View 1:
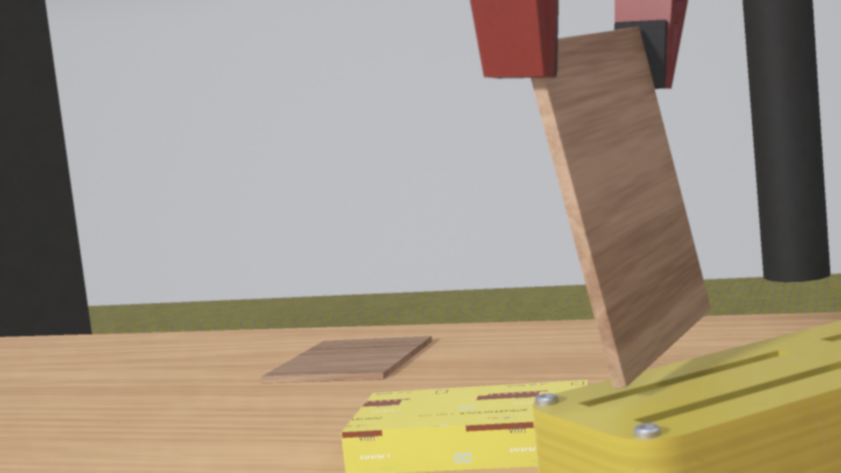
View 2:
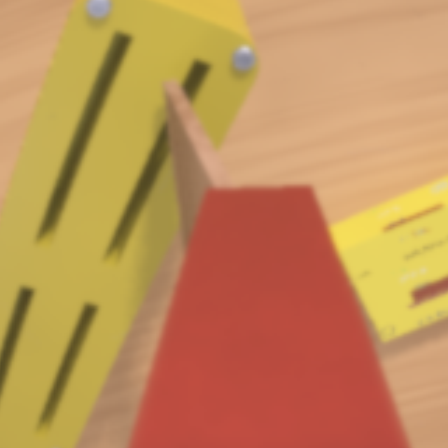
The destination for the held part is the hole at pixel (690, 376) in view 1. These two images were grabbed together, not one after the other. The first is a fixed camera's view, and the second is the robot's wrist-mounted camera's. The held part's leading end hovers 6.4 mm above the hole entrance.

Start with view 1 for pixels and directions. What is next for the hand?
Swing the held part's back end 9° right, pivoting on its leading end. Roll it 29° clockwise, as seen from its back end. Move the held part 5.1 mm right and 8.1 mm toward the camera. Then guide it straight in.
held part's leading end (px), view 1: [667, 345]
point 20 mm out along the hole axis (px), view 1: [683, 298]
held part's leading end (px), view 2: [182, 198]
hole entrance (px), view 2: [151, 170]
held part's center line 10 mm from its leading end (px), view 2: [189, 216]
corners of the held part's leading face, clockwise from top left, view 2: [162, 81], [176, 79], [201, 298], [189, 300]
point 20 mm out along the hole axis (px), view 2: [151, 212]
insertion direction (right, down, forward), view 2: [-0.13, -0.75, 0.65]
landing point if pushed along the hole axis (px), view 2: [182, 186]
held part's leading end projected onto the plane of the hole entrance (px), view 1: [669, 369]
